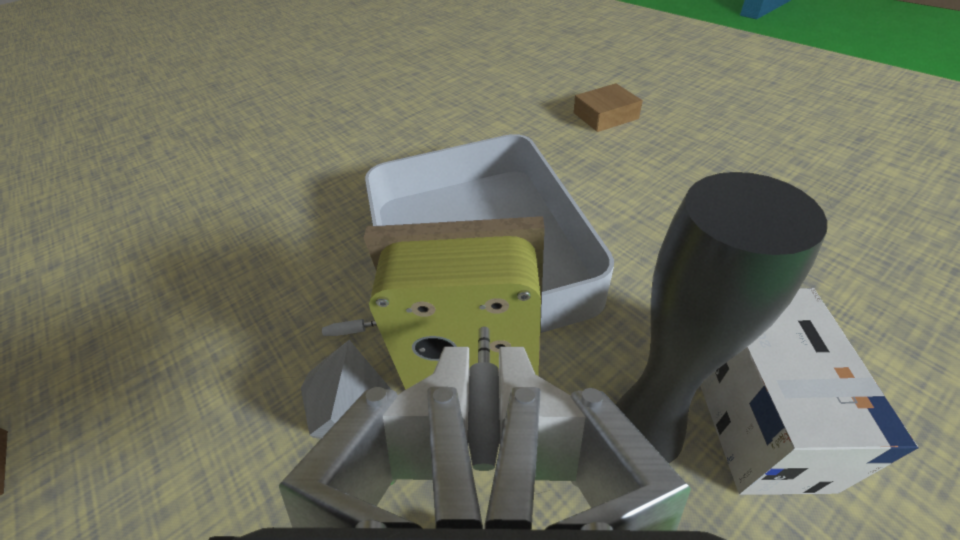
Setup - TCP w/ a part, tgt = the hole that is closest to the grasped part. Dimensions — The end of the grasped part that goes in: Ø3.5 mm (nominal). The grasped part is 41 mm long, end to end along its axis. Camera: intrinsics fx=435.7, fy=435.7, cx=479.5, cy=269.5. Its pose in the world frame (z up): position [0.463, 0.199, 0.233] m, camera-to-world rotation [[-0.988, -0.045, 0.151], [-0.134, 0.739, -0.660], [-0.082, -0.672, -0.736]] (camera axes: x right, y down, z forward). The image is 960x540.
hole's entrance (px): (496, 306)
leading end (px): (484, 328)
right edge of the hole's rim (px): (502, 305)
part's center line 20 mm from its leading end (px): (483, 389)
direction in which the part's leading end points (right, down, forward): [0.01, -0.74, 0.67]
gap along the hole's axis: 12 mm
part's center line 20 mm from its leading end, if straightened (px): (483, 389)
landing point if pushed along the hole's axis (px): (484, 299)
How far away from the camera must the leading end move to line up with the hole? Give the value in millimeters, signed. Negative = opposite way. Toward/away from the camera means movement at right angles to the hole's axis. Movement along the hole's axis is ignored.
4
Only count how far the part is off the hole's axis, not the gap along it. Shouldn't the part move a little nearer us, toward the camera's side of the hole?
No
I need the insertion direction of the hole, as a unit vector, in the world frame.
[0.13, -0.99, 0.00]
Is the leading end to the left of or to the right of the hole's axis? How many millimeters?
4 mm left
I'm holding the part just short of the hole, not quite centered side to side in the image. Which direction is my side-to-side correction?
Rightward.
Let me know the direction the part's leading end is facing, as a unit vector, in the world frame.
[0.13, -0.99, 0.00]
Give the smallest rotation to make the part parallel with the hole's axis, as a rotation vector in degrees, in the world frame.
[0, 0, 0]
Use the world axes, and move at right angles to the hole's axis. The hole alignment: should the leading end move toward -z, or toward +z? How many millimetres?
4 mm -z
